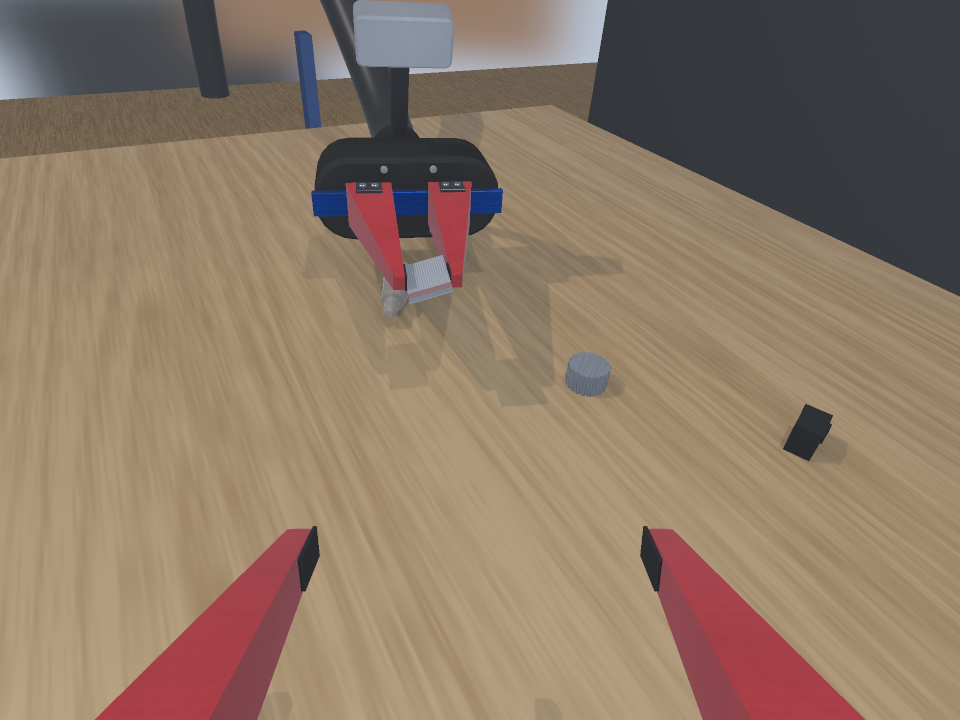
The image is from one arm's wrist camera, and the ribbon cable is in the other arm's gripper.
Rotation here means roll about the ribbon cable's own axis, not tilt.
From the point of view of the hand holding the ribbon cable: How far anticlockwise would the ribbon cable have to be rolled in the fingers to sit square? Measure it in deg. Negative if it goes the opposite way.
15.4
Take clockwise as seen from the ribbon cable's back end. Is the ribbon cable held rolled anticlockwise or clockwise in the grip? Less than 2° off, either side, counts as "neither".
Clockwise
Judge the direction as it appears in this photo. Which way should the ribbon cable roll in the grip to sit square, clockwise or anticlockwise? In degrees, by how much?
Clockwise, 15.4°
